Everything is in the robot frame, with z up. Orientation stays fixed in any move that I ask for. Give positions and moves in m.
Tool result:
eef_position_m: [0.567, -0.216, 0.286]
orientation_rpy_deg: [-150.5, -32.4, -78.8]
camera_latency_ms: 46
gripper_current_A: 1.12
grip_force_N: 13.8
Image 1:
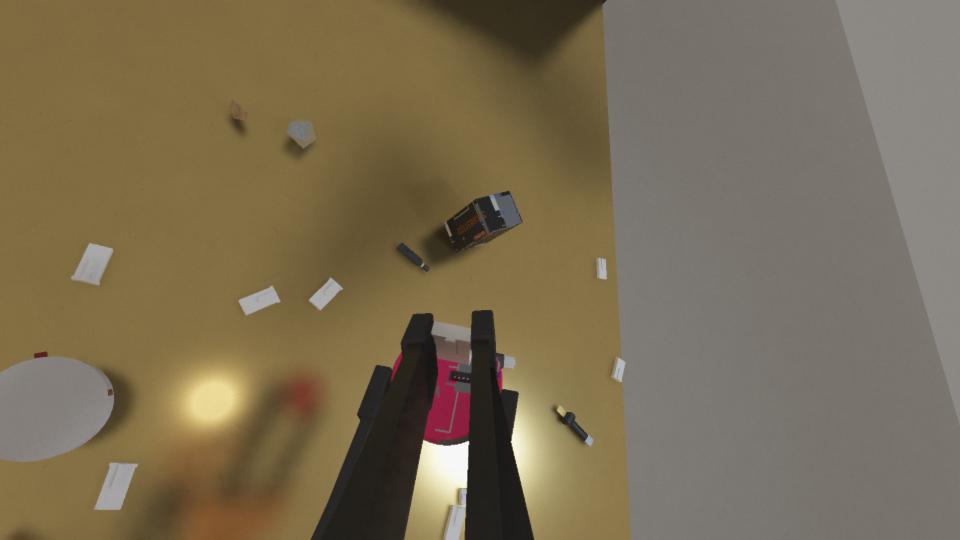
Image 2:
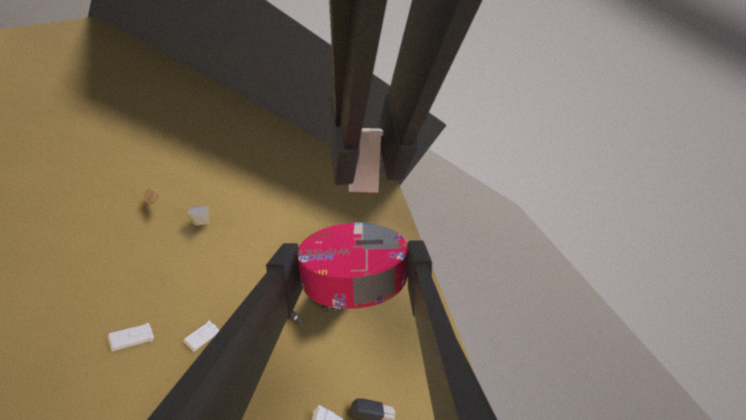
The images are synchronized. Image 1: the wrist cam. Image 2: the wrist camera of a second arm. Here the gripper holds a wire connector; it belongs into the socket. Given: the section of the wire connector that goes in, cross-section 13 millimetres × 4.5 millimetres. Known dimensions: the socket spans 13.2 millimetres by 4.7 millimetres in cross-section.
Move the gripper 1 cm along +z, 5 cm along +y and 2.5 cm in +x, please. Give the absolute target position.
[0.592, -0.166, 0.296]
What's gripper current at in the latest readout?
1.12 A
